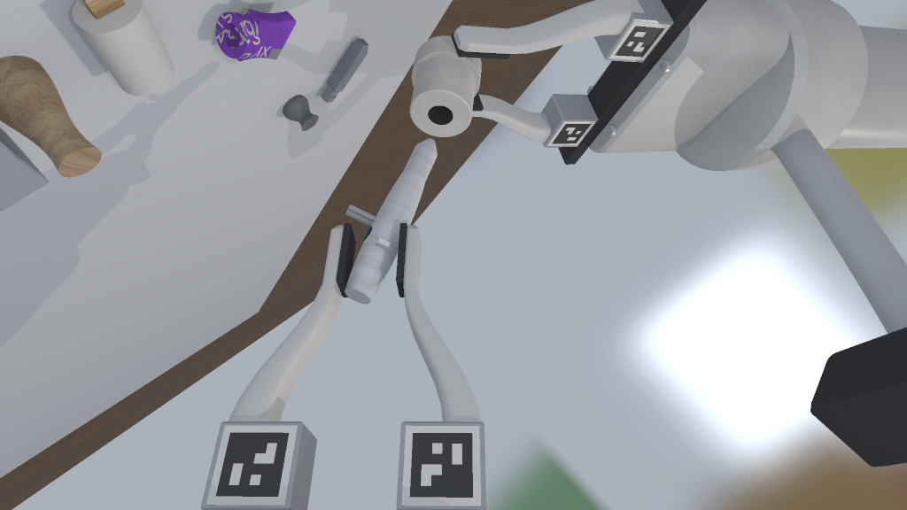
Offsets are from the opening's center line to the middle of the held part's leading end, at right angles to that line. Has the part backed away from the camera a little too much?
Yes

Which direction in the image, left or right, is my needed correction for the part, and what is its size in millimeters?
Right, 1.7 mm

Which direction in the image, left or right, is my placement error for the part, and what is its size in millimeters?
Left, 1.7 mm

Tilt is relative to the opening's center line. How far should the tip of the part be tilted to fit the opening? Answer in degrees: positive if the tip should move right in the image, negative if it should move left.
-13°

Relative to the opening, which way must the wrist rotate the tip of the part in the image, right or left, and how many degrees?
Left, 13 degrees

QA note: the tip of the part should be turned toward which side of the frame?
Left

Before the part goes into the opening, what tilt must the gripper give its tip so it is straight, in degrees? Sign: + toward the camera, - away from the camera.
-3°
